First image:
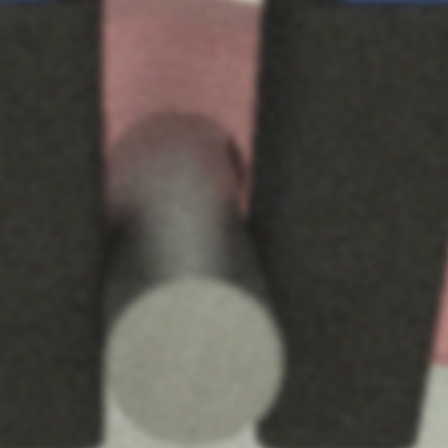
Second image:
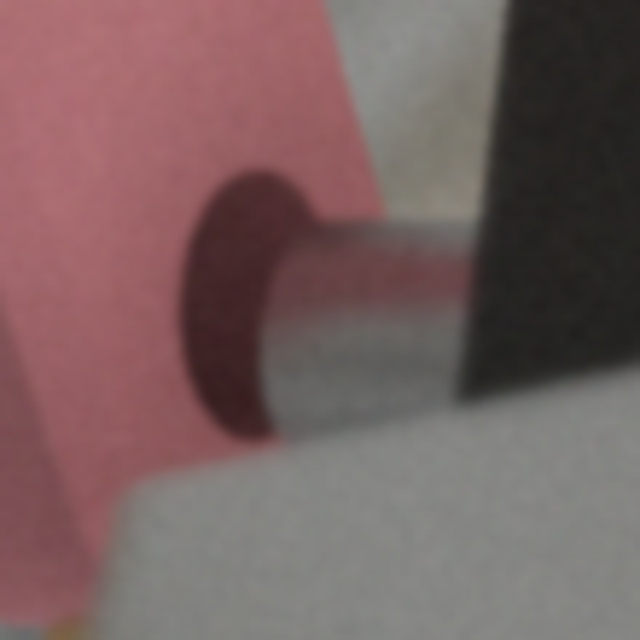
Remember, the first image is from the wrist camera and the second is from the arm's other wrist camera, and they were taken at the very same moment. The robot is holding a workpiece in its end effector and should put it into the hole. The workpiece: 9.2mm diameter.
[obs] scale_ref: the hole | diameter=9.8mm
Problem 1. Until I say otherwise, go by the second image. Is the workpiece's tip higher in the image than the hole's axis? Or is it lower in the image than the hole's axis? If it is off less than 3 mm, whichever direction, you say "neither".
neither

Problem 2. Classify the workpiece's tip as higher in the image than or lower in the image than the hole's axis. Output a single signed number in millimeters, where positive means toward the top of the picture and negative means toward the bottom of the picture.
-1

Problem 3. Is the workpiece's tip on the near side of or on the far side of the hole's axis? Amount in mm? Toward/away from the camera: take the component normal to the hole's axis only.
0 mm
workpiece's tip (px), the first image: (168, 176)
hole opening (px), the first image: (180, 177)
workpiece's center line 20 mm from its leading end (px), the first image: (178, 254)
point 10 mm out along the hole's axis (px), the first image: (186, 212)
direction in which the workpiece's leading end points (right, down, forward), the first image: [-0.02, -0.48, 0.87]
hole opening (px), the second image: (258, 306)
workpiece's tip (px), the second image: (336, 348)
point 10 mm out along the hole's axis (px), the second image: (499, 314)
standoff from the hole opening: 3 mm
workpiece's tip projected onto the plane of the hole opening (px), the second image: (258, 345)
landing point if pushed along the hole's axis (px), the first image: (166, 165)
